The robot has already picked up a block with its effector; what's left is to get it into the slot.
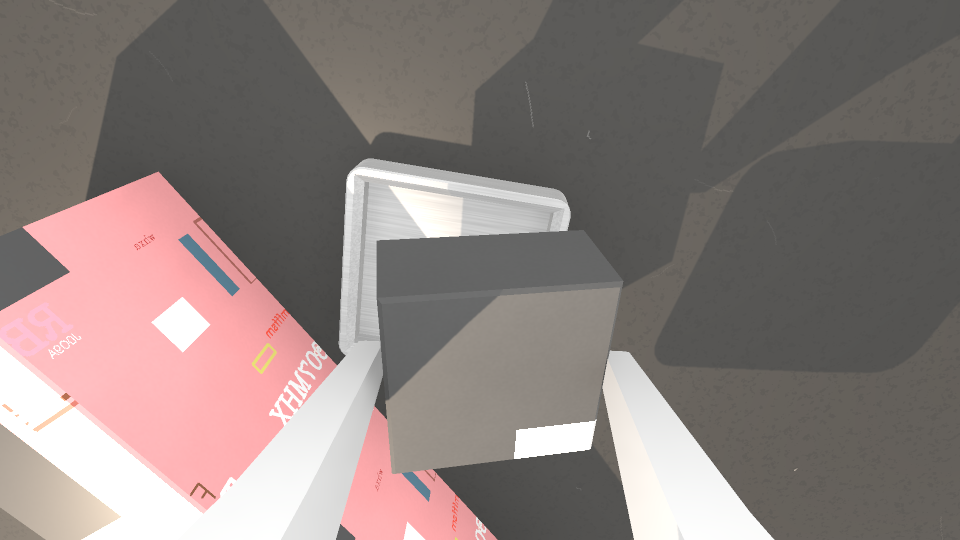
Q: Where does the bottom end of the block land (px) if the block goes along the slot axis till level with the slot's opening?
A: (482, 286)
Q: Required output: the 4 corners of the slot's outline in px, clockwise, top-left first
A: (362, 183), (554, 215), (518, 372), (352, 346)
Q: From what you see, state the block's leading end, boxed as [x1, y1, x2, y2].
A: [380, 231, 578, 396]
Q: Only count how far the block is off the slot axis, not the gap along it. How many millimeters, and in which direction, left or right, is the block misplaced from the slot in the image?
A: 9.0 mm, right
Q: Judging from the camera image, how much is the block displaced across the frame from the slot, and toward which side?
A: 9.0 mm toward the right
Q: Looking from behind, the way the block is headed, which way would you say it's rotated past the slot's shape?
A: Counterclockwise.
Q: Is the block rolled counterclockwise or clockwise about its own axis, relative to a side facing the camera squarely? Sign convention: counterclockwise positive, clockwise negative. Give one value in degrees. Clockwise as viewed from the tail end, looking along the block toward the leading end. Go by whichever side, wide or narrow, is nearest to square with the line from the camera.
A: -15
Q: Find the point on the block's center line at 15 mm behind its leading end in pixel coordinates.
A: (492, 362)
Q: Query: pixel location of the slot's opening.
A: (446, 285)
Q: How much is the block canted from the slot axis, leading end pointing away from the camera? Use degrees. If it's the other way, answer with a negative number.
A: -4
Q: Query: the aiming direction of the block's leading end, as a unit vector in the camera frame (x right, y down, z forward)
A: [-0.18, -0.50, 0.85]
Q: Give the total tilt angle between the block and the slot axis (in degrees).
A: 13
